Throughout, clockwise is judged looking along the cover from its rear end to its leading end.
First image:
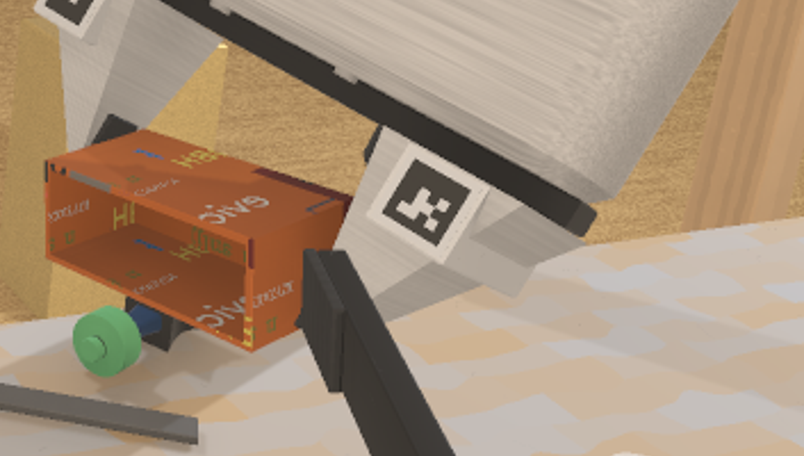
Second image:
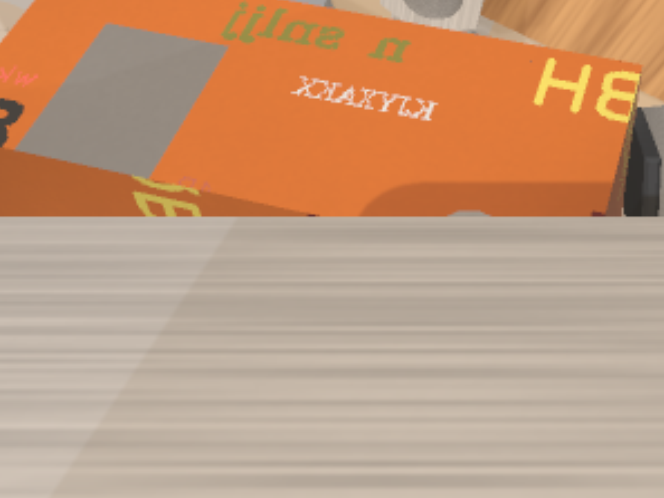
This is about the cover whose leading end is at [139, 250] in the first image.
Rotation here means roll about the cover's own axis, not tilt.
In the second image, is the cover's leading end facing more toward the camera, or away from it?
Away

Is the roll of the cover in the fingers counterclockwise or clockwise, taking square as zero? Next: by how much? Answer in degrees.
15° clockwise
